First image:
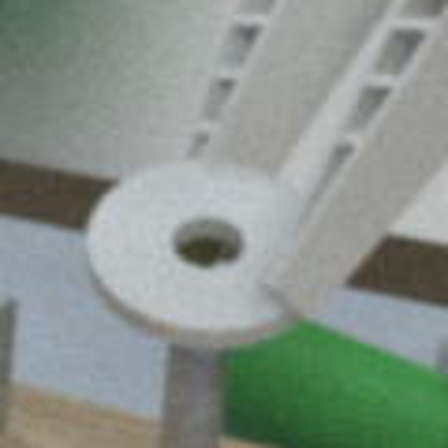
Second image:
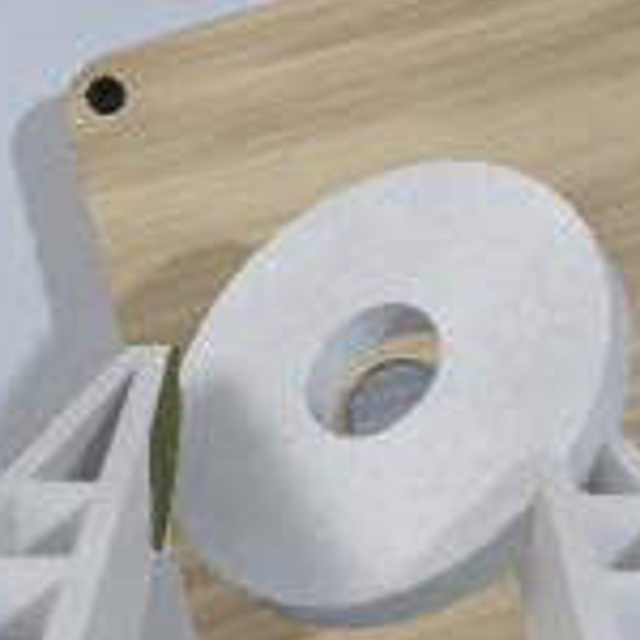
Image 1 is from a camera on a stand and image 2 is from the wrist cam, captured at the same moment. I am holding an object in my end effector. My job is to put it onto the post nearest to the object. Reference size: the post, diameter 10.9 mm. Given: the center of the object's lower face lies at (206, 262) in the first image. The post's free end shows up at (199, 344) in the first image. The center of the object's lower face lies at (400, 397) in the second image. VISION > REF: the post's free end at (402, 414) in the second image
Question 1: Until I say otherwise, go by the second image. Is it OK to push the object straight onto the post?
No. Tilt the object's upper end 24.8° right and 21.9° down in the image, pivoting on its leading end. Move the object 0.8 mm left. Then push it straight on.
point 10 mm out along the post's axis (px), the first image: (205, 289)
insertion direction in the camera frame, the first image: [-0.09, 0.96, 0.26]
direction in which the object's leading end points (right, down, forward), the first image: [-0.03, 0.66, 0.75]
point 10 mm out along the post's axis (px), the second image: (394, 399)
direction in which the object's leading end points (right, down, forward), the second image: [0.52, 0.50, 0.69]
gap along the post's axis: 14.5 mm
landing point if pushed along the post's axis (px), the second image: (410, 418)
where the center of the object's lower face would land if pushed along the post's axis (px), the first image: (198, 343)
